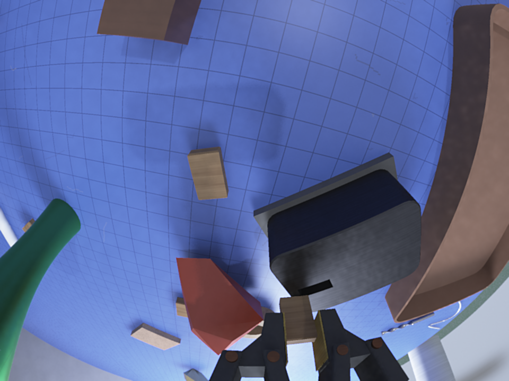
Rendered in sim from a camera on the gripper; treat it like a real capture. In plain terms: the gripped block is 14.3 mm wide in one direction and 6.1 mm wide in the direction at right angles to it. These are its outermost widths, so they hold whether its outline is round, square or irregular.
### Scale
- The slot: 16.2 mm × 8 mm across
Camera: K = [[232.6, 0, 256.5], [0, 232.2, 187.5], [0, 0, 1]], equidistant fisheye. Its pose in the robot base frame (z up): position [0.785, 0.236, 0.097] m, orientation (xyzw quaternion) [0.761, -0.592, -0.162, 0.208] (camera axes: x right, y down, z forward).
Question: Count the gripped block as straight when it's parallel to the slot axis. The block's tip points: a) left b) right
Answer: a

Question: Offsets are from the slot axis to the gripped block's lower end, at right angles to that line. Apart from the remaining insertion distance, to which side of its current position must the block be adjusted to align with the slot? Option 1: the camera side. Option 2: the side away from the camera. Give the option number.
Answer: 1

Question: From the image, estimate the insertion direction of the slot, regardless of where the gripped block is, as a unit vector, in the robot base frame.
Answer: [0.00, 0.00, -1.00]

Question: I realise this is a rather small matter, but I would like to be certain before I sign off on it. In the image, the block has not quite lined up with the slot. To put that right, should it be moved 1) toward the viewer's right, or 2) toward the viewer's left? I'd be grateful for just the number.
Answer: 1

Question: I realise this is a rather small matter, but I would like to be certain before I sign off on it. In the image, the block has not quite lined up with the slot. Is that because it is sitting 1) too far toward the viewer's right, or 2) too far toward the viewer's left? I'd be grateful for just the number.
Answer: 2

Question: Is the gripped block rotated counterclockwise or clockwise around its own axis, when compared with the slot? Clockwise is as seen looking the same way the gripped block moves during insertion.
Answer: clockwise

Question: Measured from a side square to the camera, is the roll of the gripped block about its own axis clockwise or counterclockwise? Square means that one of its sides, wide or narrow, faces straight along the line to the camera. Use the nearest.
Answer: clockwise

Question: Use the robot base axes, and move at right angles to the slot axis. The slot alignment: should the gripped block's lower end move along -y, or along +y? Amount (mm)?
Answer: -y, 8 mm

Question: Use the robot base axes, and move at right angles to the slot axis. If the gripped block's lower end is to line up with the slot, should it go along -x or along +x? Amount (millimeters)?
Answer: +x, 10 mm

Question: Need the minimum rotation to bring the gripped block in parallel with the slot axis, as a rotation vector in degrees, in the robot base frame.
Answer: [-2, -2, 0]

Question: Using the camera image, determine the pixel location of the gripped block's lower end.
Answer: (293, 299)

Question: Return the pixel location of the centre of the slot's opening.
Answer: (315, 288)

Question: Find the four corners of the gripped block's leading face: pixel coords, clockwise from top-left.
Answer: (280, 297), (306, 295), (305, 300), (280, 302)

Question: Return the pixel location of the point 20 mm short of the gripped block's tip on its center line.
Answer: (299, 334)

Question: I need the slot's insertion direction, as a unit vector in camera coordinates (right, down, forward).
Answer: [0.00, -0.51, 0.86]

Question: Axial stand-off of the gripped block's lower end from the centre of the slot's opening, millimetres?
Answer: 0 mm

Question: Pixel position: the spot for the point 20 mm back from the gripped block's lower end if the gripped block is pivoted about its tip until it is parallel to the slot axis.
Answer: (297, 334)

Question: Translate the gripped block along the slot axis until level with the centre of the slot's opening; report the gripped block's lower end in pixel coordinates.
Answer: (293, 298)
